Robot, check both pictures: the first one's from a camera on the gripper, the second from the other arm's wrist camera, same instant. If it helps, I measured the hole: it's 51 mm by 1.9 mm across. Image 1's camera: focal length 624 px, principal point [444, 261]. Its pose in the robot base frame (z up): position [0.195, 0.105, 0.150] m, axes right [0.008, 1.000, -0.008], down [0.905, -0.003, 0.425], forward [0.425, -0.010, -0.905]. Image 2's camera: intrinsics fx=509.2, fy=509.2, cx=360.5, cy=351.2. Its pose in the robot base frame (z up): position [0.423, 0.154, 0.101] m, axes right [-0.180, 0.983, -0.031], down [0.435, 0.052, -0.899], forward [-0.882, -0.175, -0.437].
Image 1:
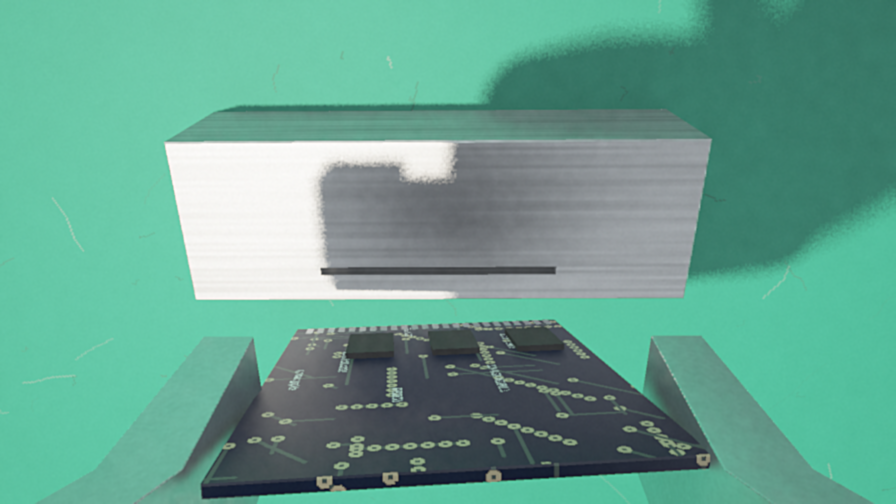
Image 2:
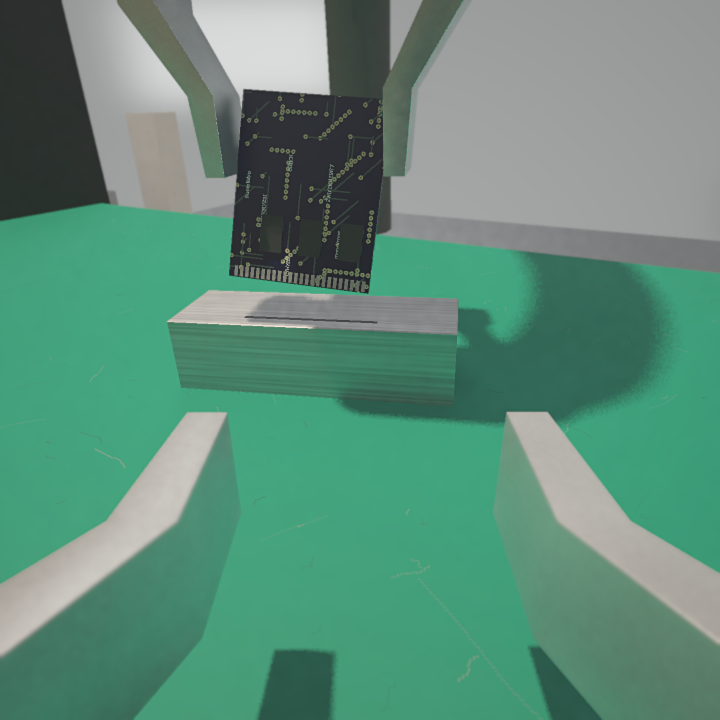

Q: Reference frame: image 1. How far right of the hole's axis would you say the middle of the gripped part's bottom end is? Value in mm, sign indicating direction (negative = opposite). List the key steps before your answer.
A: Leading end at [428, 327], hole at [437, 270]
Gap along the axis ≈ 15.2 mm
Pushed straight in, it lands at [430, 291]
Its miss has a component of 6.6 px left
Scale that way ≈ 4.59 px/mm
Offset = 6.6 / 4.59 = 1.4 mm
Answer: -1.4
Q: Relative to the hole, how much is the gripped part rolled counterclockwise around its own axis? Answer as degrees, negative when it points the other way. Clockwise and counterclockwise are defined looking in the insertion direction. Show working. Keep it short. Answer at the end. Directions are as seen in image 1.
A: Across its leading end, its midline runs from [300, 332] to [551, 323]
Matched to the hole, that would run from [300, 332] to [551, 323]
So it's rolled about 0°
Answer: 0
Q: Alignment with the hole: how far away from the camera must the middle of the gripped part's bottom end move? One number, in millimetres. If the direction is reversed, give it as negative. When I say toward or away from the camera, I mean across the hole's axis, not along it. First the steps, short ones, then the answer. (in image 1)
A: Image 1: leading end at [428, 327], hole at [437, 270]
Image 2: leading end at [297, 284], hole at [309, 319]
Let g be the gap along the axis, d the offset away from image 1's camera, and s the offset to the right in image 1
s ≈ -1.4 mm
In image 1 it looks 11.3 mm out along the axis: 0.44 g + 0.9 d + 0.01 s = 11.3
In image 2 it looks 12.5 mm out along the axis: 0.93 g - 0.35 d - 0.13 s = 12.5
Solving: g = 15.2 mm, d = 5.1 mm
Answer: -5.1
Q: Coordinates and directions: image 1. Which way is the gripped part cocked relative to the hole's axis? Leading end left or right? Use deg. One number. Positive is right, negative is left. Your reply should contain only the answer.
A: -4
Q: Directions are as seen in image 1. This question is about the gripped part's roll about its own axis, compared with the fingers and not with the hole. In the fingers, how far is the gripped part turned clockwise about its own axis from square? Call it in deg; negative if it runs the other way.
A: -1
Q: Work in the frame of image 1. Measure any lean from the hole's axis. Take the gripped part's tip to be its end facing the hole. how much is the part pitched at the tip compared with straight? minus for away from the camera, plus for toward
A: -18°
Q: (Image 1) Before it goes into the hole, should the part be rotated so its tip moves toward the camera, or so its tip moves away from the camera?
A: It should be rotated so its tip moves toward the camera.
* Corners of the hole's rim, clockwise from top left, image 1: [321, 267], [555, 266], [554, 274], [322, 275]
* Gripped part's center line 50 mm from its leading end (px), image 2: [312, 135]
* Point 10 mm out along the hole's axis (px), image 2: [307, 294]
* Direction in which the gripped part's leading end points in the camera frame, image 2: [-0.12, 0.98, 0.16]
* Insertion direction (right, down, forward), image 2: [0.03, 0.90, 0.44]
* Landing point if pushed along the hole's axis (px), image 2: [301, 324]
